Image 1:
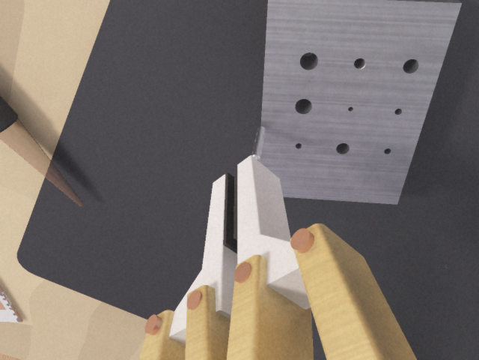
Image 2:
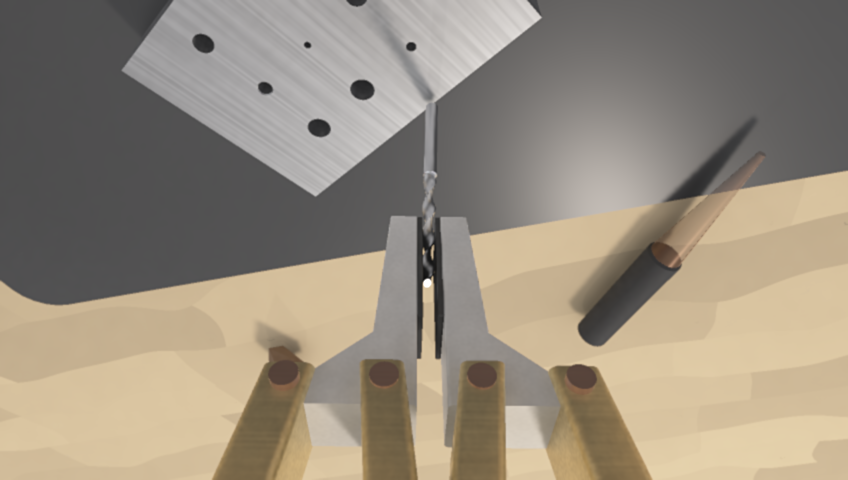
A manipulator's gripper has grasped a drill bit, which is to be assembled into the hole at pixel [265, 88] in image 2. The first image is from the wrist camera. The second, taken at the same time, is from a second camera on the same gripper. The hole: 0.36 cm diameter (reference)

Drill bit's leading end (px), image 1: (261, 129)
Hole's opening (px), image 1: (359, 63)
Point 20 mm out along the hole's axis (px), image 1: (369, 89)
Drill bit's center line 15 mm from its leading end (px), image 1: (257, 148)
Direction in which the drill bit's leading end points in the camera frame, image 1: [0.13, -0.52, 0.84]
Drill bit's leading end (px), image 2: (431, 106)
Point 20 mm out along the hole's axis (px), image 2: (249, 140)
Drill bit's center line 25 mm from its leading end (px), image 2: (429, 182)
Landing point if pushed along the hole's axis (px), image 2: (431, 102)
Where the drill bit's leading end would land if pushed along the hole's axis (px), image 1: (261, 127)
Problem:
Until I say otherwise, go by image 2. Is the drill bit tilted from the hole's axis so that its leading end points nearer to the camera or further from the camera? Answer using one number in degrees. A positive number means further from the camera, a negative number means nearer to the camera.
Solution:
-6
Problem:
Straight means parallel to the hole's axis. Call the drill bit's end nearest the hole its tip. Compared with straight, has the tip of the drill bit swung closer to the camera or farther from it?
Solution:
closer
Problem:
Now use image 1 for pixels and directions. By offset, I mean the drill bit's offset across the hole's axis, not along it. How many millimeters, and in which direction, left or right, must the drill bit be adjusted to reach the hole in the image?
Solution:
36.4 mm, right
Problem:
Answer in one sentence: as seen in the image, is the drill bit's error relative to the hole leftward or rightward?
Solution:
Its error is leftward.
